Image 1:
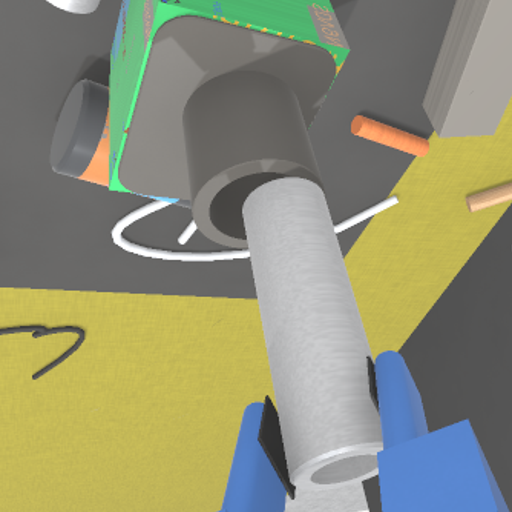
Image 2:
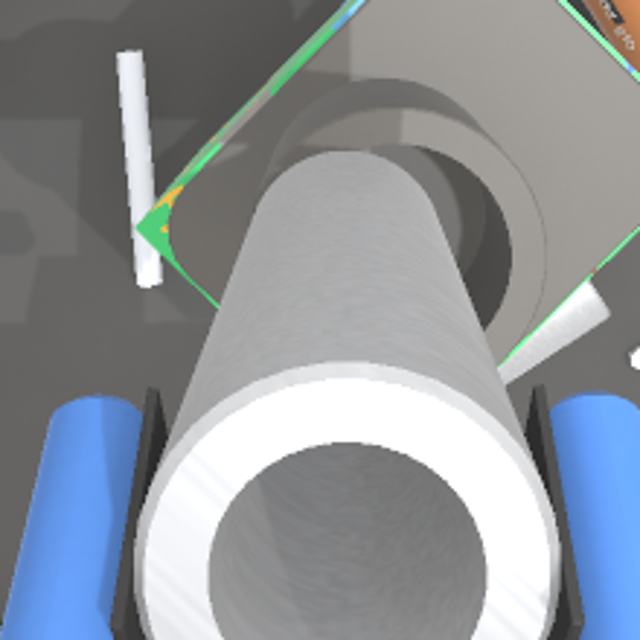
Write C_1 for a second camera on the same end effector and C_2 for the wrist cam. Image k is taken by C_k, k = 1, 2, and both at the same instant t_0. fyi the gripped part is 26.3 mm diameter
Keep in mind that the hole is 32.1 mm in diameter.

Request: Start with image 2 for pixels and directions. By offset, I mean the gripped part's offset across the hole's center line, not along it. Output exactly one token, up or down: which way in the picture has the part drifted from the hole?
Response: up

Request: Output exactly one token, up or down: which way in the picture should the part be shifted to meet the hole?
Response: down

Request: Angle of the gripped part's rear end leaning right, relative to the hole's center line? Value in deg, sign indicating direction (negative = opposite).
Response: 0

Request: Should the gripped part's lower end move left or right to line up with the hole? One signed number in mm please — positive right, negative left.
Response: 7

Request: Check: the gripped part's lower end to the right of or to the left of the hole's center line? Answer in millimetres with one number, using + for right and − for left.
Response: -7
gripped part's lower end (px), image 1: (284, 206)
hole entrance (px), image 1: (260, 208)
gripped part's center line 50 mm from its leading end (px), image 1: (318, 350)
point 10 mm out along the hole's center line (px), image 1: (265, 232)
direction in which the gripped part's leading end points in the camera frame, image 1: [-0.23, -0.73, 0.65]
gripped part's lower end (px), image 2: (345, 245)
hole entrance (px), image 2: (395, 258)
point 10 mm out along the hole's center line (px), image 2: (399, 279)
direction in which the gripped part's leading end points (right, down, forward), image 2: [0.00, -0.07, 1.00]
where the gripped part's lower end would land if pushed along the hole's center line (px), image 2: (345, 243)
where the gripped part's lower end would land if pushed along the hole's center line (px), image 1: (283, 203)

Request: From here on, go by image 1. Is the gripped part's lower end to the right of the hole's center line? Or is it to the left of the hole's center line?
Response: right

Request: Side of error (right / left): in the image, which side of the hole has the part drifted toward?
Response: Right
